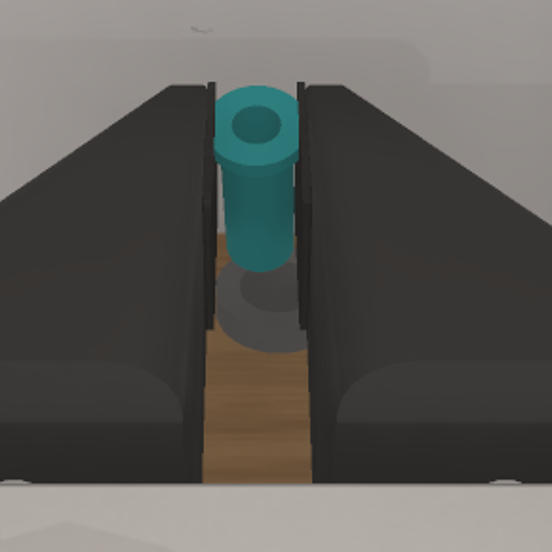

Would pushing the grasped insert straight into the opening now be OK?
No. Swing the grasped insert's tail end 17° to the far side, pivoting on its tip. Move the grasped insert 2 mm right. Then push it straight in.
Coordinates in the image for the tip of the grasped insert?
(260, 243)
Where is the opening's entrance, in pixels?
(278, 286)
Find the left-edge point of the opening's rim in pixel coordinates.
(239, 285)
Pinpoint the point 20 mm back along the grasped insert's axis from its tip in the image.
(257, 143)
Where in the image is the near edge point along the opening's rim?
(278, 312)
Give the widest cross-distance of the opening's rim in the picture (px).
78 px
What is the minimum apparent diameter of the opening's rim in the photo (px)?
51 px
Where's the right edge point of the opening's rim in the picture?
(317, 286)
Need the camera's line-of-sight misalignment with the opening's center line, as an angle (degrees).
49°
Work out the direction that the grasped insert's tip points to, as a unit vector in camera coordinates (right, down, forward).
[0.02, 0.60, 0.80]
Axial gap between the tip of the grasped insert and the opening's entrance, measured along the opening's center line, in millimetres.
7 mm
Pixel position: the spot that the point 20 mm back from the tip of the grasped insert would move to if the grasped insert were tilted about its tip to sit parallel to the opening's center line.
(260, 107)
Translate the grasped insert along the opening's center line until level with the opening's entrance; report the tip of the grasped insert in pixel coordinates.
(260, 284)
